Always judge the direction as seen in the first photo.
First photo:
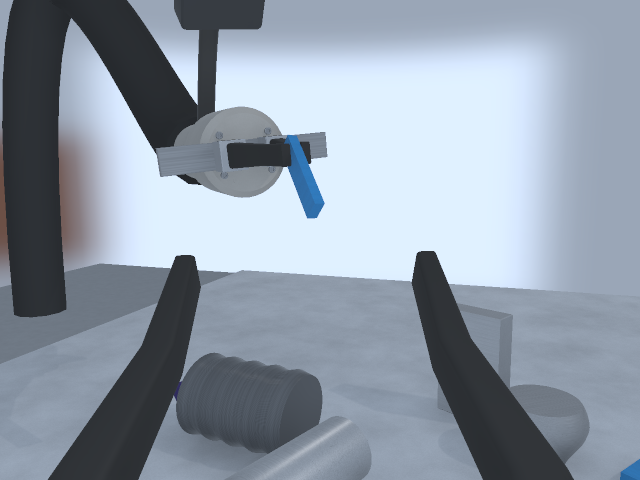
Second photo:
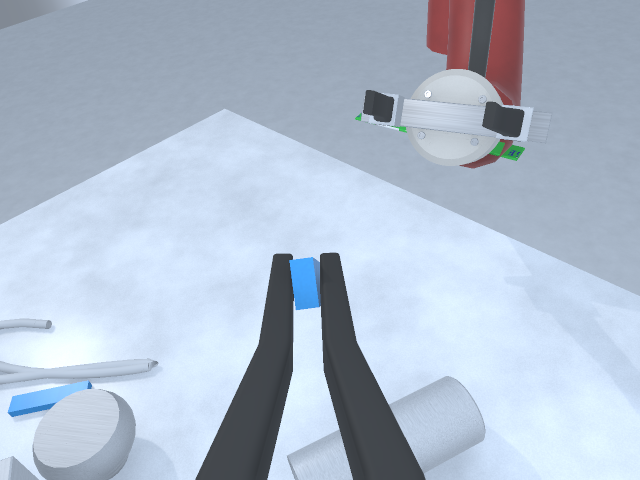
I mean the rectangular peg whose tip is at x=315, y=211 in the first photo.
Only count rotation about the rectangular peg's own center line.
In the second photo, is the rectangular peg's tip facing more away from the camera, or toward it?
away

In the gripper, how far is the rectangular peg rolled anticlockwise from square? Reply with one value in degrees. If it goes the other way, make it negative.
-7
